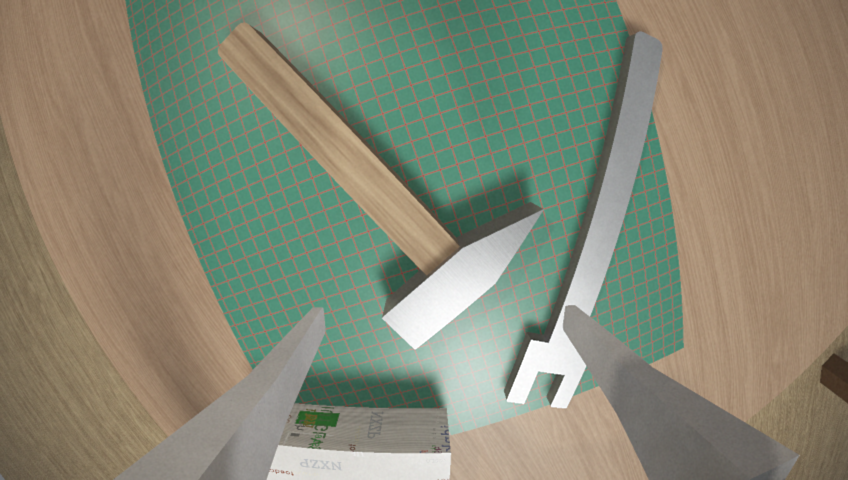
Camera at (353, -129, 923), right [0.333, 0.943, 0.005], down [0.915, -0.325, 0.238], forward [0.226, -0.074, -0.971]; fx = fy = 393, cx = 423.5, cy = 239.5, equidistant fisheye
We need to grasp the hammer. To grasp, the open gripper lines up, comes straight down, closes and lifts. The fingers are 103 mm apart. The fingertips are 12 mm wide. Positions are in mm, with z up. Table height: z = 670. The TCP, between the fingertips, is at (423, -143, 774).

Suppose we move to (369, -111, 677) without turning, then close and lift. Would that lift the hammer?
No

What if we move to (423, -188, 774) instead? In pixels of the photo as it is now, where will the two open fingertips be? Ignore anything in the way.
(241, 343) and (466, 350)

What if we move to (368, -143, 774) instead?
(272, 196) and (532, 195)

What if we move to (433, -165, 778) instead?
(288, 355) and (523, 356)

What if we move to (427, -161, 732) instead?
(315, 300) and (507, 300)
